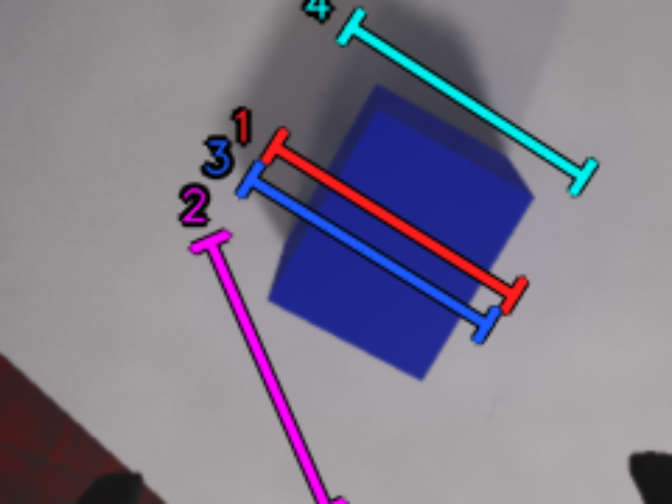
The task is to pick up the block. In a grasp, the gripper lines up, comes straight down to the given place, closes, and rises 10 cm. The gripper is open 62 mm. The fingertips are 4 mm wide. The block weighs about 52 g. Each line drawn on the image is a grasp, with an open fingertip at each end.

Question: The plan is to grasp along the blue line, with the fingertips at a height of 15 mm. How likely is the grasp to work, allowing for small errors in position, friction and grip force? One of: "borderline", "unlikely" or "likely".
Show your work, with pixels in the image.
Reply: Open fingertips: [250, 179] and [486, 324]
Way in: clear.
The fingers overlap it by 22 mm from their tips.
Width at the pads: 34 mm
Once gripped, the pads press on it head-on.
Weight: about 52 g
Center of mass: [397, 223], 10 mm horizontally from the middle of where it's gripped
The pads can hold that.
Answer: likely
